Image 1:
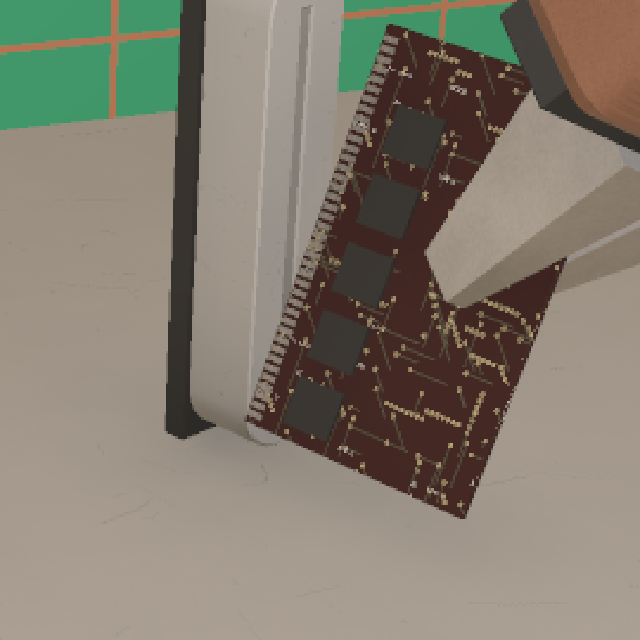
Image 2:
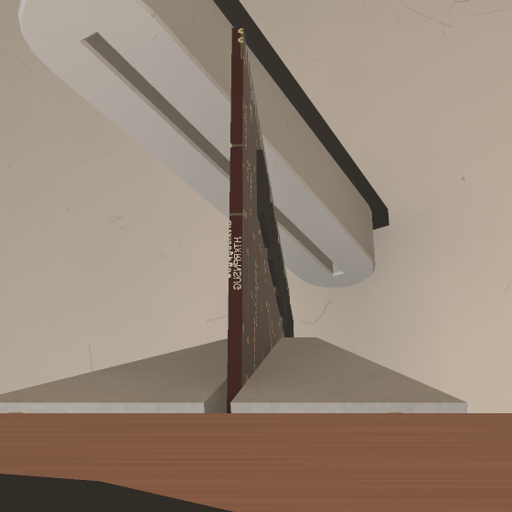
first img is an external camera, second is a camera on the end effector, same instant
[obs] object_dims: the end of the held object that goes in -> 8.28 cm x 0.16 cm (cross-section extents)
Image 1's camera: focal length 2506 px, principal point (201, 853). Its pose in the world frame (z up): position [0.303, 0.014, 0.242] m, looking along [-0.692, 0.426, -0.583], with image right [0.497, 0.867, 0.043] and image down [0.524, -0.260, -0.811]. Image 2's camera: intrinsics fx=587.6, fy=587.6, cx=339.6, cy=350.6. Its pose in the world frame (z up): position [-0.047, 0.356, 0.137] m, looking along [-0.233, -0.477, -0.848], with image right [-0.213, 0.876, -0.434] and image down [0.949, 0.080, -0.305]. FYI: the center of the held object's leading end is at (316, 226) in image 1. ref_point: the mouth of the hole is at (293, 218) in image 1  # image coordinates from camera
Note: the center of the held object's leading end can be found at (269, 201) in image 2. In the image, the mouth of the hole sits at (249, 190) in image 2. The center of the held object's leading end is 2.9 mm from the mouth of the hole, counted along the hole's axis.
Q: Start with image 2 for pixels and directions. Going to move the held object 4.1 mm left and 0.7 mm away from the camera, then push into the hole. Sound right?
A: Not yet. Turn the held object 26 degrees counterclockwise, as seen from its rear end. Then make that move, and slide it straight in.
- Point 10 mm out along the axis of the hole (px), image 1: (330, 233)
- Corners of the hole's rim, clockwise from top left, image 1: (302, 15), (312, 12), (285, 403), (276, 406)
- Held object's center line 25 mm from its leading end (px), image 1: (412, 263)
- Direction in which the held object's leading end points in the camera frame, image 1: [-0.73, -0.43, 0.53]
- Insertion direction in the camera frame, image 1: [-0.72, -0.43, 0.55]
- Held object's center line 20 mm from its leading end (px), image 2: (271, 287)
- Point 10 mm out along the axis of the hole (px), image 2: (249, 231)
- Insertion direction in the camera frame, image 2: [-0.04, -0.93, 0.36]
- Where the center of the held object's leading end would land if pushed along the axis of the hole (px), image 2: (269, 189)
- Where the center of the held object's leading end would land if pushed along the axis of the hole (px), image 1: (305, 222)
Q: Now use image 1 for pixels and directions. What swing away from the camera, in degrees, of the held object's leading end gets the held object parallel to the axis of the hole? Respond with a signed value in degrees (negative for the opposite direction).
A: 1
